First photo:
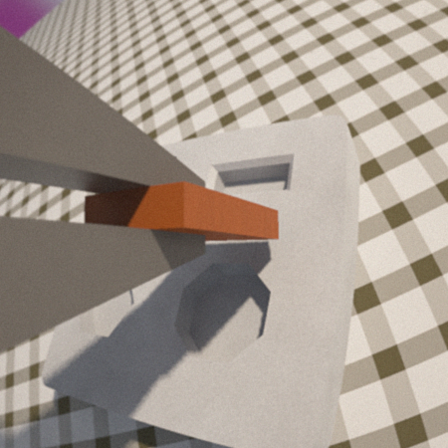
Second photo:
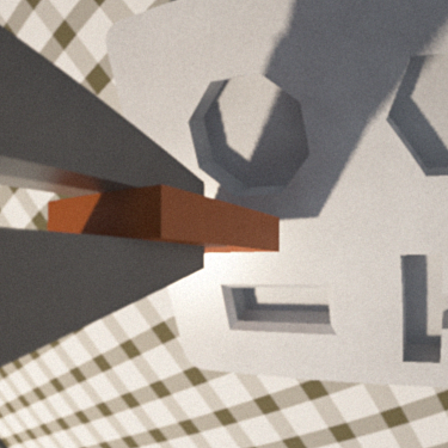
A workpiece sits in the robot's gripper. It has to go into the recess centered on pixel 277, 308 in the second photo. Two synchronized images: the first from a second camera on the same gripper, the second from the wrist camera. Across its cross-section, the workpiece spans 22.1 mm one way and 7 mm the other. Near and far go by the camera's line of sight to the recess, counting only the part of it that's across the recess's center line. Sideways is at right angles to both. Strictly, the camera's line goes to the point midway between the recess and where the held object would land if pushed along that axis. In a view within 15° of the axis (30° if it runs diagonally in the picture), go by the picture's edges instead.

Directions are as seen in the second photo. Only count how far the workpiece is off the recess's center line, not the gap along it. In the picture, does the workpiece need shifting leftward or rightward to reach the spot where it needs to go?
It needs shifting rightward.

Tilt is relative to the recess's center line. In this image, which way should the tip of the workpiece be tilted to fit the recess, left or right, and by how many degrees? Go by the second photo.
Left, 18 degrees

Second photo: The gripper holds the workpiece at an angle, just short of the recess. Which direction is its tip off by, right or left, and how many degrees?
Right, 18 degrees

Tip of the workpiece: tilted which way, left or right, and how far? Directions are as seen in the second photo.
18° to the right

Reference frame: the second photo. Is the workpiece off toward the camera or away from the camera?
toward the camera

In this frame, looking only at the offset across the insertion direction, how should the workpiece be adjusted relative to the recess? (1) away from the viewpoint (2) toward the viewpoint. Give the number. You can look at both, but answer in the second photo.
1

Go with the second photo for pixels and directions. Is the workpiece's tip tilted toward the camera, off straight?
No.

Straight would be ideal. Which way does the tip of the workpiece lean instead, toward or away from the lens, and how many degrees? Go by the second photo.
Away from the lens, 17°
